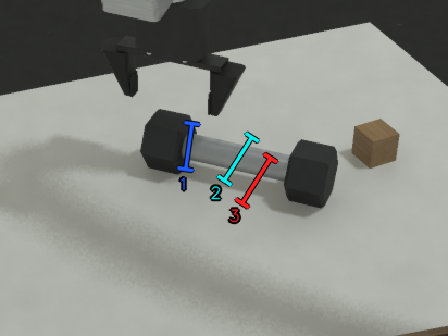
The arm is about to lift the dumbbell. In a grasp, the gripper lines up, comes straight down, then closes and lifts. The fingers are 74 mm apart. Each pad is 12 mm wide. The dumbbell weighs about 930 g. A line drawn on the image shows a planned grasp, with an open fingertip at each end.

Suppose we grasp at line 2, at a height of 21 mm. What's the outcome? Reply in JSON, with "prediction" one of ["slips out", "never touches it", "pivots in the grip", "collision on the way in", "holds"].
{"prediction": "holds"}
